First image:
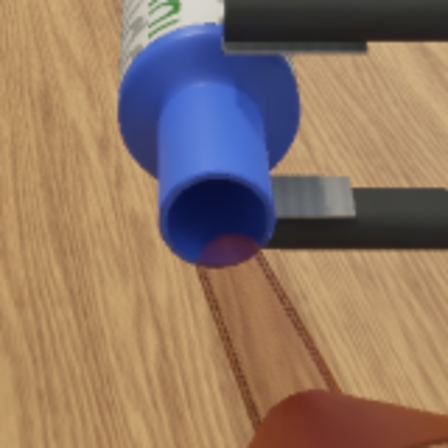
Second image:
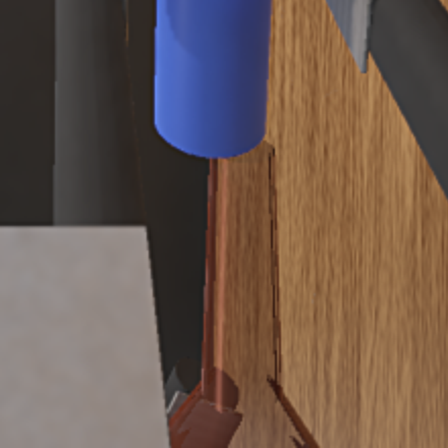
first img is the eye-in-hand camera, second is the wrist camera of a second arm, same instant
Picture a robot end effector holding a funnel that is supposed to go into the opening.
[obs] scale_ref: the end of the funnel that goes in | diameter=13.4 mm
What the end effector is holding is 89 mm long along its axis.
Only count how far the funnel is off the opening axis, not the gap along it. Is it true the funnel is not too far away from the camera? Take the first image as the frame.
No
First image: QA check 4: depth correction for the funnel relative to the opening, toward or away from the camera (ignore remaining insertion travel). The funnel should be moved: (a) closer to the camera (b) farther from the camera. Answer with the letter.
a
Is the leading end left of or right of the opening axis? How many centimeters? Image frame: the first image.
right, 0.1 cm
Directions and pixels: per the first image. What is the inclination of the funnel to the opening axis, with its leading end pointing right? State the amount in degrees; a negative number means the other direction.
-11.9
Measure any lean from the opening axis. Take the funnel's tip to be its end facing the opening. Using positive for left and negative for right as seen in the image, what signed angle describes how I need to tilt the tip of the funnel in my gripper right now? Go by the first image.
-11.9°
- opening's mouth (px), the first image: [217, 221]
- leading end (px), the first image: [229, 262]
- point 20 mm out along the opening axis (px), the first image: [222, 296]
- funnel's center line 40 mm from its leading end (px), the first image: [304, 426]
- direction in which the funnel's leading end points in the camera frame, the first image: [-0.23, -0.55, 0.80]
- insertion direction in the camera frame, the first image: [-0.02, -0.57, 0.82]
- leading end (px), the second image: [242, 148]
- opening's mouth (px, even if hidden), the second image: [209, 123]
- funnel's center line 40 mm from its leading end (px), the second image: [241, 388]
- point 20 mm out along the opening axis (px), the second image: [206, 226]
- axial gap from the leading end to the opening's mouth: 0.3 cm
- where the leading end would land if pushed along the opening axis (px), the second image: [243, 130]
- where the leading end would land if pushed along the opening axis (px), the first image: [228, 249]
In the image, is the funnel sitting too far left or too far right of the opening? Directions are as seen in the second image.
Right
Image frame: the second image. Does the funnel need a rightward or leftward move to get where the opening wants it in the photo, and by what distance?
Leftward, 6 mm
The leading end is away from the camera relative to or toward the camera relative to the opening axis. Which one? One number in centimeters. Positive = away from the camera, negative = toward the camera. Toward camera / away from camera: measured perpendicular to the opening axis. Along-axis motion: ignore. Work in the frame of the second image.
-0.1
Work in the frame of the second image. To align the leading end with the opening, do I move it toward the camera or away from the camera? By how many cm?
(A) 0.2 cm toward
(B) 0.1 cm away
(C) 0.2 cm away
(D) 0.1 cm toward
B
